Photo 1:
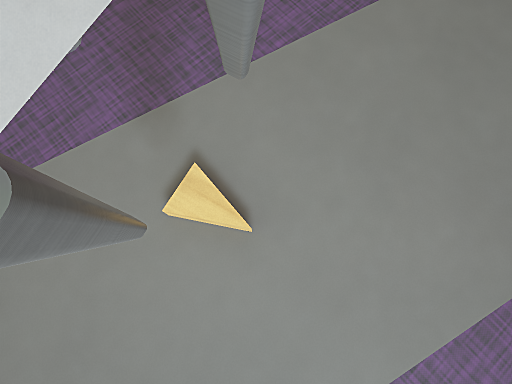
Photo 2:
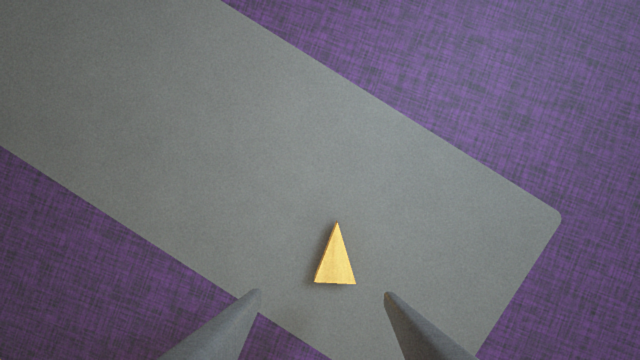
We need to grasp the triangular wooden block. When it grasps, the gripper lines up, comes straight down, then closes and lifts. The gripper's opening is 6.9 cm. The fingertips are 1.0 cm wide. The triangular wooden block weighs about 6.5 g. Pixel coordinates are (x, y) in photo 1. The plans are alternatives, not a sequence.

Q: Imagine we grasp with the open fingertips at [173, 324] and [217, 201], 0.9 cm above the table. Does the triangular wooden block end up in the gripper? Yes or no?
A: No

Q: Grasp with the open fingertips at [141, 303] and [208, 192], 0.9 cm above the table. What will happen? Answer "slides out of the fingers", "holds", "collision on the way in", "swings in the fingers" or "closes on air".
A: collision on the way in

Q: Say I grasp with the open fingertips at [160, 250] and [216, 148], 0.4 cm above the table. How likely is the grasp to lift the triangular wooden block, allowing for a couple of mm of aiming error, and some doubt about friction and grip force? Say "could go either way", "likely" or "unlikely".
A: likely

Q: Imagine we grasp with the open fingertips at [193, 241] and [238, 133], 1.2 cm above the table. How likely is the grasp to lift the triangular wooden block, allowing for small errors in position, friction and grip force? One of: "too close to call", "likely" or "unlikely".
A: too close to call
